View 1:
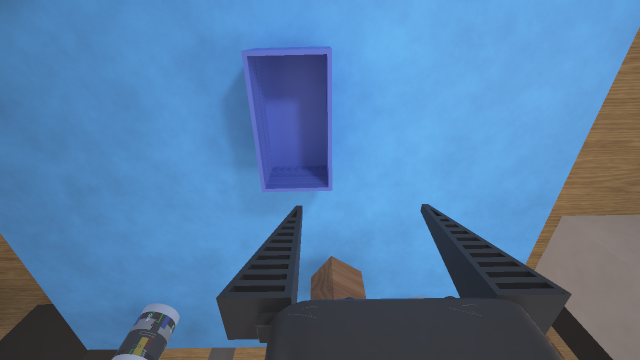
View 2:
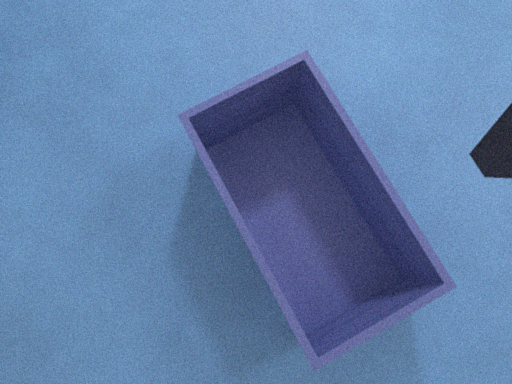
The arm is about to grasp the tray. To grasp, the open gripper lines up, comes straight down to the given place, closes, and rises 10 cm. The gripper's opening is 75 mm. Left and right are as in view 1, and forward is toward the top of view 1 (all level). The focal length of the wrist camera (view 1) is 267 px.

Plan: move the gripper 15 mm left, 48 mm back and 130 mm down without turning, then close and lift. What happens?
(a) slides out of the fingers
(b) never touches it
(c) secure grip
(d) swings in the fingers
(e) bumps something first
e
